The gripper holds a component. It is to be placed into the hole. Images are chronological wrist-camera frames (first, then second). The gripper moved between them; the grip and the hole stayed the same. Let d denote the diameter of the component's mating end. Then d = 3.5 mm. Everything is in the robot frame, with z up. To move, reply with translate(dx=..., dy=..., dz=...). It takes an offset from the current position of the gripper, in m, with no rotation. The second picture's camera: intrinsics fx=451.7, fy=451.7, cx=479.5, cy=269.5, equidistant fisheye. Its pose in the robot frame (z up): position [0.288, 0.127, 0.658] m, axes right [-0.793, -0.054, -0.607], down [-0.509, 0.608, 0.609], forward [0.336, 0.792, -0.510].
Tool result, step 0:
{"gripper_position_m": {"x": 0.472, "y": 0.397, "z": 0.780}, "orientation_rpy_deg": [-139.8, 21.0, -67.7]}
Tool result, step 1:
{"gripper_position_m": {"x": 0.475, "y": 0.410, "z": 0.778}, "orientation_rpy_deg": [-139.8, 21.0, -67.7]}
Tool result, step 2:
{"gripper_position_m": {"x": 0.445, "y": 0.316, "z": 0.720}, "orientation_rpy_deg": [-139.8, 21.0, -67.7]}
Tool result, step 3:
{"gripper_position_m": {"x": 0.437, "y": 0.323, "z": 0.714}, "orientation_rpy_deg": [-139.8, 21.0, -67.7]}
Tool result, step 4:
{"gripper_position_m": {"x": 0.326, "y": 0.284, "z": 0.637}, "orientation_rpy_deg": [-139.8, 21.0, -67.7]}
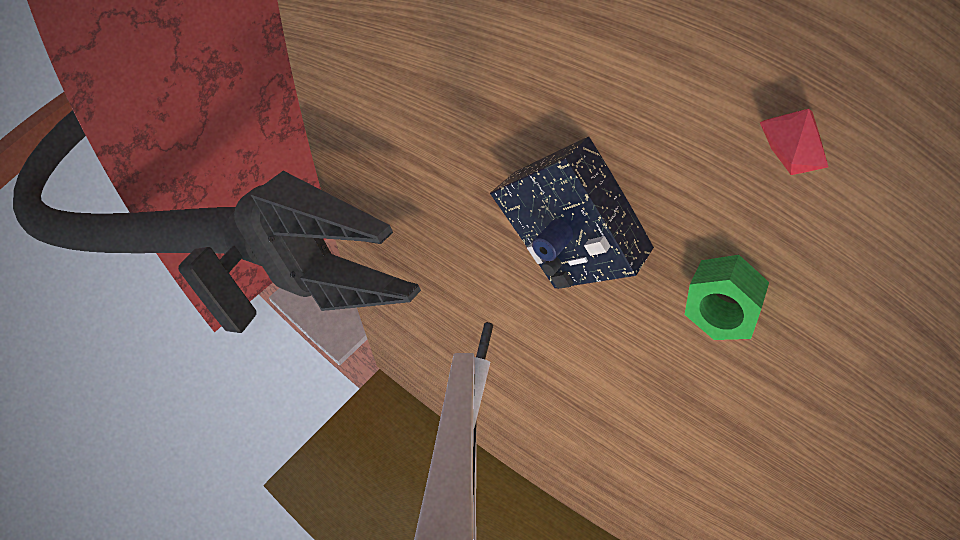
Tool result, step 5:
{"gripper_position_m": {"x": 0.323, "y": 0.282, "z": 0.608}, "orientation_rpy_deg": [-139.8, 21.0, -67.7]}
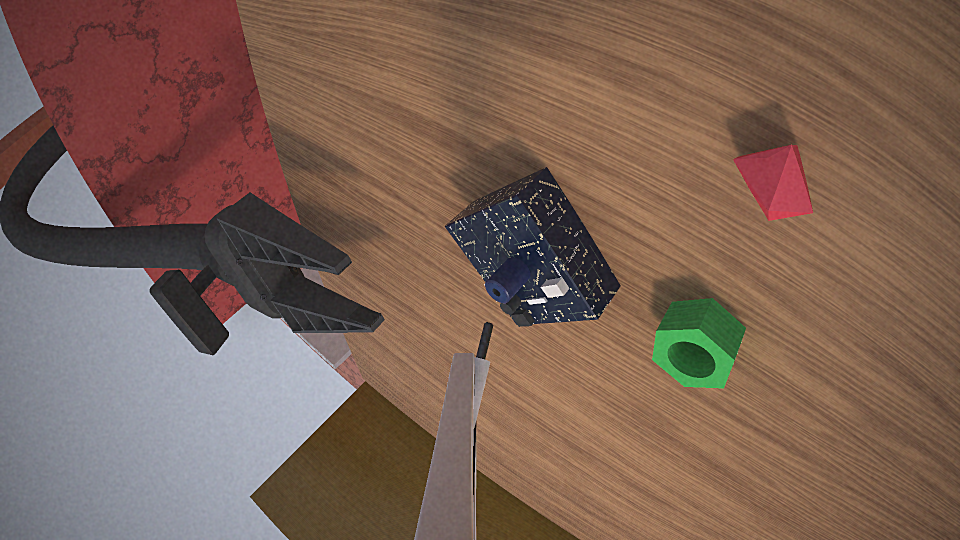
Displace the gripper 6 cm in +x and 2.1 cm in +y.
translate(dx=0.060, dy=0.021, dz=0.000)
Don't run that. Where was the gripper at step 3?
{"x": 0.437, "y": 0.323, "z": 0.714}
